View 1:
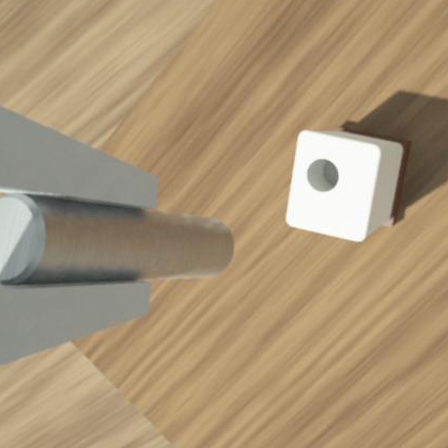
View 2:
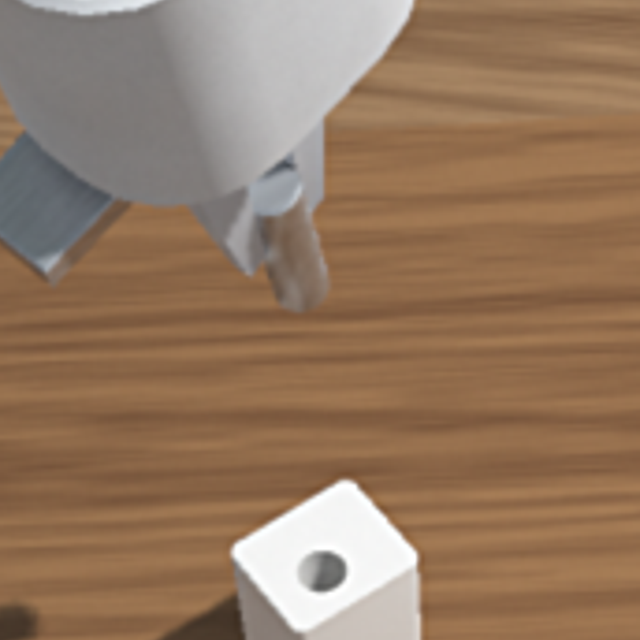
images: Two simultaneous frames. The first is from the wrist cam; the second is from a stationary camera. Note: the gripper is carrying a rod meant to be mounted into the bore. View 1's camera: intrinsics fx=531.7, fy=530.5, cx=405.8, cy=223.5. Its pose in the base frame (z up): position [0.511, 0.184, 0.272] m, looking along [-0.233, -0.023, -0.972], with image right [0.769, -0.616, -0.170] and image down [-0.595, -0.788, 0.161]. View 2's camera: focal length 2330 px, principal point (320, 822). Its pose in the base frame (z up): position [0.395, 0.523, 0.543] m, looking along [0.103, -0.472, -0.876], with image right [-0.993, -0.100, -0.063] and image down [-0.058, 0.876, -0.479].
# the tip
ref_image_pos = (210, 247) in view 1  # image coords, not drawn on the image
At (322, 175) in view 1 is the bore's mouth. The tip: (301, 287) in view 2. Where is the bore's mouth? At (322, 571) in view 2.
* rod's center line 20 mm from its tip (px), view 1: (132, 244)
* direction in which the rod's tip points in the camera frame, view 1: [0.28, 0.07, 0.96]
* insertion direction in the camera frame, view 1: [0.17, -0.16, 0.97]
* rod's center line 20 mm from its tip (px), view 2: (286, 239)
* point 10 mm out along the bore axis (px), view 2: (319, 546)
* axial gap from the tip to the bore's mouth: 87 mm
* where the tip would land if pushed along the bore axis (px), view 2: (327, 537)
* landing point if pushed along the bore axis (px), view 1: (339, 197)
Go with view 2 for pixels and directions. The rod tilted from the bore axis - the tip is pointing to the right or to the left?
right
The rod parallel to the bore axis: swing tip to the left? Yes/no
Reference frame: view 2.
yes
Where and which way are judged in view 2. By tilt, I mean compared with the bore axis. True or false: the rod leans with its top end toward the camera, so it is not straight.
True
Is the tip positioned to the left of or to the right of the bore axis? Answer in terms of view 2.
right
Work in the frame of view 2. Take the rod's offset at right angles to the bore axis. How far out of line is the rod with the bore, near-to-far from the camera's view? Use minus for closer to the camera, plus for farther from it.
+10 mm
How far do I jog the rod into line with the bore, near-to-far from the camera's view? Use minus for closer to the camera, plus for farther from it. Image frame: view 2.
-10 mm
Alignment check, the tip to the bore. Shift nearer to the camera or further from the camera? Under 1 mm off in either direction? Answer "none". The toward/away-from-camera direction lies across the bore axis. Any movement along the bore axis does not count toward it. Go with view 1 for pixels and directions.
further
